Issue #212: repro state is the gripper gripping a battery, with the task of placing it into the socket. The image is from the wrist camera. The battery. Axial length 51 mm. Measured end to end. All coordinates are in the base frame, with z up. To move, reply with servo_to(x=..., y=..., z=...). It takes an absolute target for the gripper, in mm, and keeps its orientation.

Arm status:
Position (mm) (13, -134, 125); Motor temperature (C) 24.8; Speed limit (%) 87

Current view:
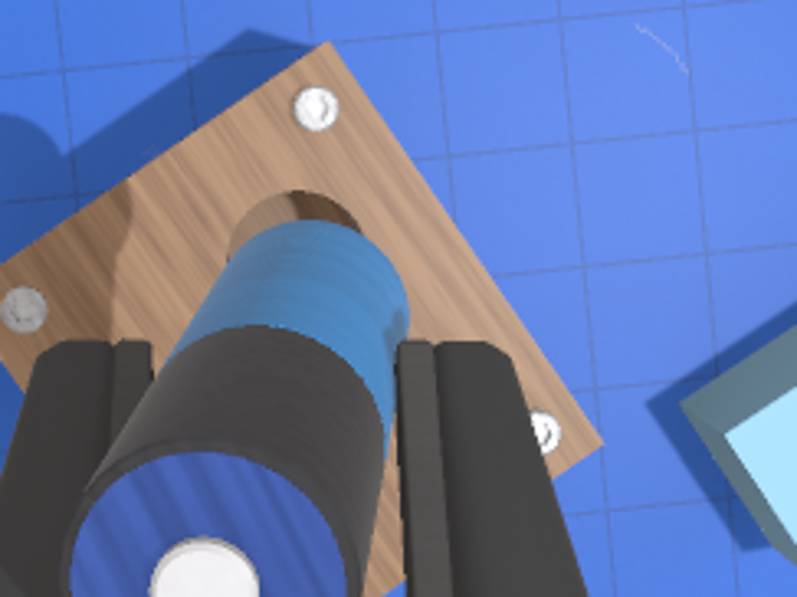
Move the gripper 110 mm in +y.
servo_to(x=13, y=-24, z=125)
